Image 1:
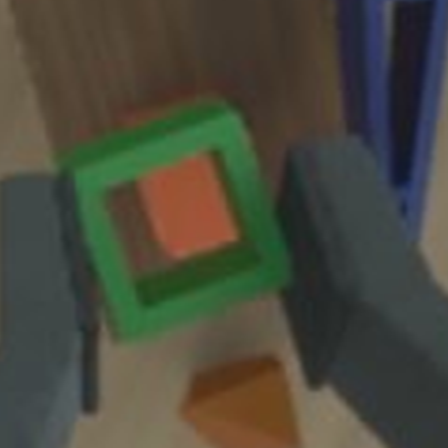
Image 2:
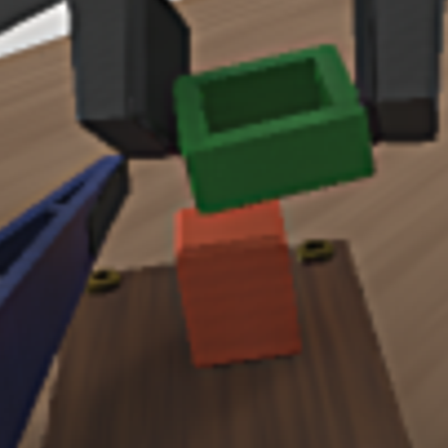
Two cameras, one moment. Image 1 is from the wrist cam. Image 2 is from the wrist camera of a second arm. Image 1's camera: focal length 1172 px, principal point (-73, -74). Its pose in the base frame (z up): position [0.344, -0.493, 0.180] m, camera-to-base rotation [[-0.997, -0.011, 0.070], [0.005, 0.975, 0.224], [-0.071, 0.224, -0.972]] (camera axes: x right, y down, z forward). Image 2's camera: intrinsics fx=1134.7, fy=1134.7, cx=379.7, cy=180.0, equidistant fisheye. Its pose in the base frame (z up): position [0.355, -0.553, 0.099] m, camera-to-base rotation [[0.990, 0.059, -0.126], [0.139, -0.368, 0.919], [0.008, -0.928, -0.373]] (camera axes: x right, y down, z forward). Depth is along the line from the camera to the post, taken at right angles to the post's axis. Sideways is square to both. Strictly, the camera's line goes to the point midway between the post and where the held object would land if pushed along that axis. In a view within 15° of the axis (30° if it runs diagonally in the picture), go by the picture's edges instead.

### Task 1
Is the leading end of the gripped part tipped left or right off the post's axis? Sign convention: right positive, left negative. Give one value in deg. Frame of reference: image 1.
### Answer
-6
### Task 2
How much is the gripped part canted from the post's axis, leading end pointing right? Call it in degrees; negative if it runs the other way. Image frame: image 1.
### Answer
-6
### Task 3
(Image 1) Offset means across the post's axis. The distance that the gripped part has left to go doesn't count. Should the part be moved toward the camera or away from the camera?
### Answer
away from the camera
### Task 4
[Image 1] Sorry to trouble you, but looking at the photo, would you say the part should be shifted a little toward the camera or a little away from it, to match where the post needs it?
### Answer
away
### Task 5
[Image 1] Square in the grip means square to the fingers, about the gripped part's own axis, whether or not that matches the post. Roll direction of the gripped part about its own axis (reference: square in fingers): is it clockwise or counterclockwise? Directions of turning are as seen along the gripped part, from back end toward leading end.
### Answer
Counterclockwise
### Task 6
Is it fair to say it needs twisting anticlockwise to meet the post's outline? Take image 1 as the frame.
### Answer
No
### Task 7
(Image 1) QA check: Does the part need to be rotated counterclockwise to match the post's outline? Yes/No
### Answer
No
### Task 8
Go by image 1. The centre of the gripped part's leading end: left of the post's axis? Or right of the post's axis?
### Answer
Left
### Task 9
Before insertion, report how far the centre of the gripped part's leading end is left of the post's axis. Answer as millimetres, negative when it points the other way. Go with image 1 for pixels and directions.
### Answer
5.6
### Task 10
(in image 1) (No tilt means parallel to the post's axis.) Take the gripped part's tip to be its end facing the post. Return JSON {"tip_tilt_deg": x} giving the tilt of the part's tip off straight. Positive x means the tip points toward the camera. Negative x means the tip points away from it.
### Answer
{"tip_tilt_deg": -6}
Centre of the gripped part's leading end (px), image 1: (162, 206)
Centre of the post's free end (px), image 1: (210, 198)
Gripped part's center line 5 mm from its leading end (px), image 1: (173, 219)
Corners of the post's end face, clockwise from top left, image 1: (152, 169), (244, 142), (267, 227), (176, 253)
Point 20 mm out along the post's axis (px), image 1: (257, 275)
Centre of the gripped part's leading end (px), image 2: (276, 155)
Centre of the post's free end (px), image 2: (228, 221)
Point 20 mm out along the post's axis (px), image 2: (205, 69)
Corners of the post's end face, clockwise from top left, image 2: (181, 208), (271, 196), (278, 233), (181, 247)
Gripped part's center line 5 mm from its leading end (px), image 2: (268, 118)
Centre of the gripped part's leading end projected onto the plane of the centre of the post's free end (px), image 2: (286, 232)
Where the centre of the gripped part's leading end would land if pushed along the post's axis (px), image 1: (144, 172)
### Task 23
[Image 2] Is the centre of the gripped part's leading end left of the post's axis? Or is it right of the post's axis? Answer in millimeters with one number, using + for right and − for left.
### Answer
7.0
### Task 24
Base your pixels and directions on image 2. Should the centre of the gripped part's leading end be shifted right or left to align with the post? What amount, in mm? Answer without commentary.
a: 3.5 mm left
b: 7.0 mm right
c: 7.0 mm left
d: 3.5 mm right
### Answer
c
